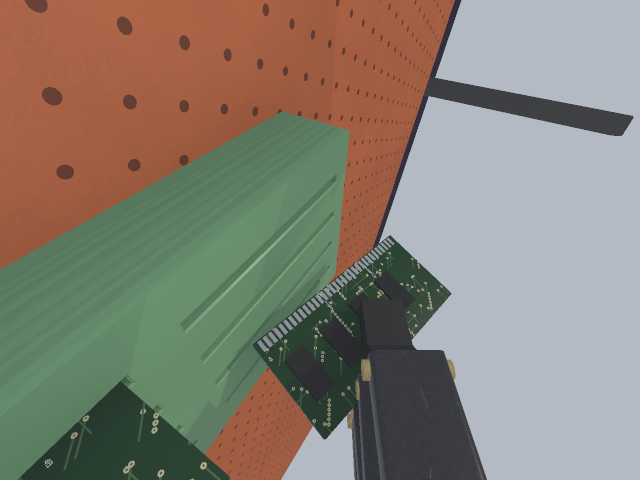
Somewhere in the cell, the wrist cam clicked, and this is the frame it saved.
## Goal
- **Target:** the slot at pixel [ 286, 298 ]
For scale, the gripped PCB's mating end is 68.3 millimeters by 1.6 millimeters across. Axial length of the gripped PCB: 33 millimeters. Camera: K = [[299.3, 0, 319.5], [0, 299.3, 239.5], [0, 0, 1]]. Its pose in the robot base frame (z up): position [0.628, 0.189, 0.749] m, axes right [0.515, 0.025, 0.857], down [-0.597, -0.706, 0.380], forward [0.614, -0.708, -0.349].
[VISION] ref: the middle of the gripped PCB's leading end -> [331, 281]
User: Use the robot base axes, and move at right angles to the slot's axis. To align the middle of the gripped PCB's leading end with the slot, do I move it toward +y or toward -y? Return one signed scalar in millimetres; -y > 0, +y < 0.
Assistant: 7.7
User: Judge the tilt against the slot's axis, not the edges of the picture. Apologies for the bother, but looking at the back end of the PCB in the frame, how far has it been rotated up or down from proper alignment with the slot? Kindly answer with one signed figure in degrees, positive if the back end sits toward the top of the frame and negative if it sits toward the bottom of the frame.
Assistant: -20°
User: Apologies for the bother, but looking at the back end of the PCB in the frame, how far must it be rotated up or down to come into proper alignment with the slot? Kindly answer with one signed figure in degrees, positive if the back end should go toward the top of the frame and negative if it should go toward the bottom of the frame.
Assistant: +20°
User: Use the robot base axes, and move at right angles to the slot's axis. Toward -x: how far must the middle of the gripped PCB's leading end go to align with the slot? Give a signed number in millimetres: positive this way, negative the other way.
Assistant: 10.5
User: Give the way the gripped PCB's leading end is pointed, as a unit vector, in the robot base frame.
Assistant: [0.24, 0.28, -0.93]
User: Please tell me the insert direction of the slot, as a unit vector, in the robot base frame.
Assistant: [0.00, 0.00, -1.00]
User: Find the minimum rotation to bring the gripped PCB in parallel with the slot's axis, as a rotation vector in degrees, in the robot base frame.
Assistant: [-16, 14, 0]
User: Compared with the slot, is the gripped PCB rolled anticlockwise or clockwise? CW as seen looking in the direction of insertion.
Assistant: anticlockwise
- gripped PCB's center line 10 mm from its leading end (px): [350, 302]
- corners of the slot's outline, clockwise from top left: [332, 239], [332, 244], [218, 385], [215, 381]
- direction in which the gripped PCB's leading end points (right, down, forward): [-0.66, -0.69, 0.28]
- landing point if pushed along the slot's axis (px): [301, 266]
